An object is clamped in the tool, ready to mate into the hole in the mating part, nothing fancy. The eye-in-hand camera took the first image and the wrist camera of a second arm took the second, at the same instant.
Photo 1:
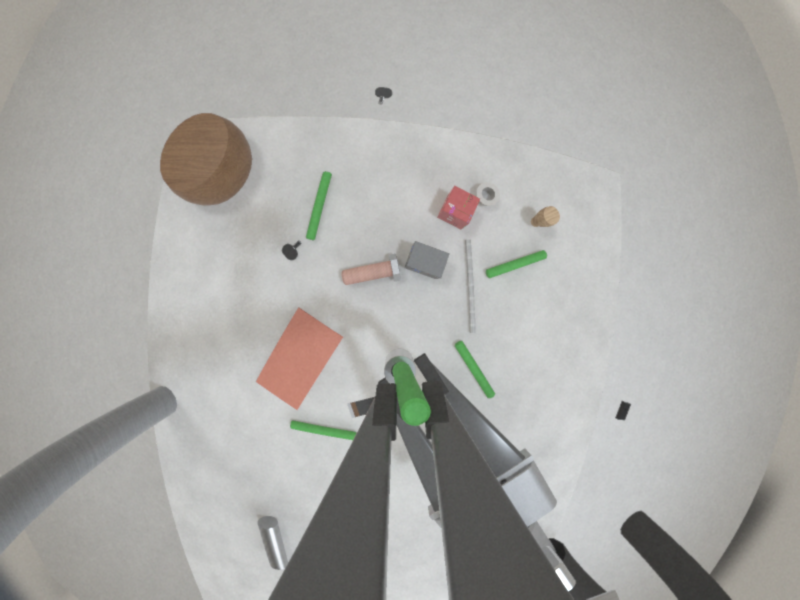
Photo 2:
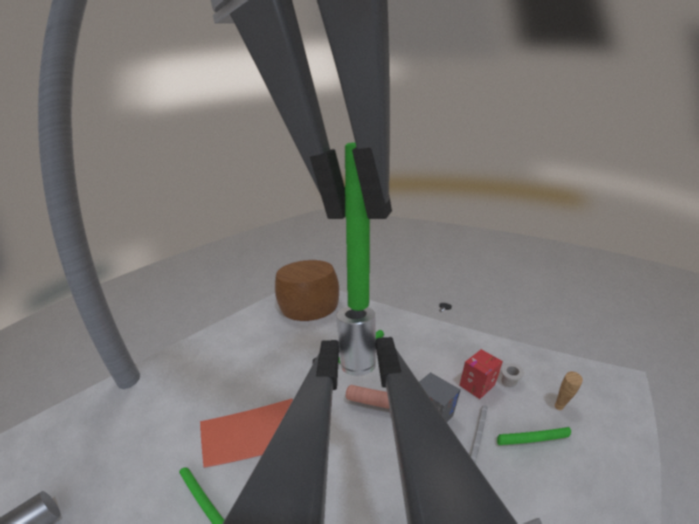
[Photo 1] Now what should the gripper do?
Swing the object's back end 2.8° left, pivoting on its tip. Move the object 1.0 mm left and 1.4 mm down in the image. Then push it straight in.

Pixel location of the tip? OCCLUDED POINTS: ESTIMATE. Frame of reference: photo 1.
(401,370)

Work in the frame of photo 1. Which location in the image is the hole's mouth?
(400,371)

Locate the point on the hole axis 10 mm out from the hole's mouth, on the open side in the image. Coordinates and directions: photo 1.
(400,374)

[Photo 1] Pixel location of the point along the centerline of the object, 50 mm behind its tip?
(408,391)

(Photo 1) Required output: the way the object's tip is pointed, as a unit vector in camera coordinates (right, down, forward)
[-0.06, 0.01, 1.00]

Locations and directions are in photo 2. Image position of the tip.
(358,306)

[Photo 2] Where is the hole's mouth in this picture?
(355,313)

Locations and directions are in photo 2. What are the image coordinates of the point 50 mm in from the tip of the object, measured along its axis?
(357,210)

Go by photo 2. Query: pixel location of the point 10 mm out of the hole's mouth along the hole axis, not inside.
(354,296)

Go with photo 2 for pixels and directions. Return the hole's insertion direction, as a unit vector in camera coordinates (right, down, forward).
[0.06, 0.95, 0.30]

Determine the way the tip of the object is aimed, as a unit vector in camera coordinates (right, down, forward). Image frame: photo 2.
[0.01, 0.94, 0.33]

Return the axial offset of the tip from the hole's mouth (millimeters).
3.8 mm

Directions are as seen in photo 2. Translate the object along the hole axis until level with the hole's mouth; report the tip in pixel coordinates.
(358,313)

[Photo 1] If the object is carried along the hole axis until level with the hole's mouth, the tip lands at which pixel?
(401,369)
